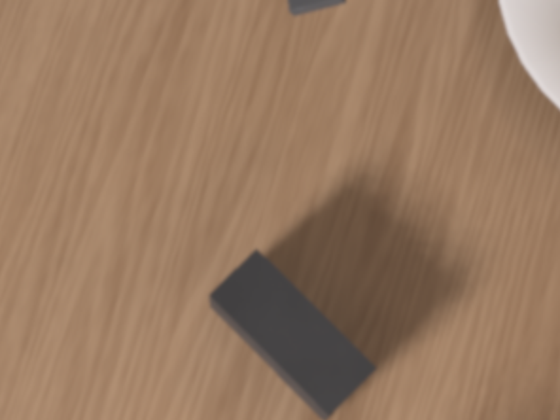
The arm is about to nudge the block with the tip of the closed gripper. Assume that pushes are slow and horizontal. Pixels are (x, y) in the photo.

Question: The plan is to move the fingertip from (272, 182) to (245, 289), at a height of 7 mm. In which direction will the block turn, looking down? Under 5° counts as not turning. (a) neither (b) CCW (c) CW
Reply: b
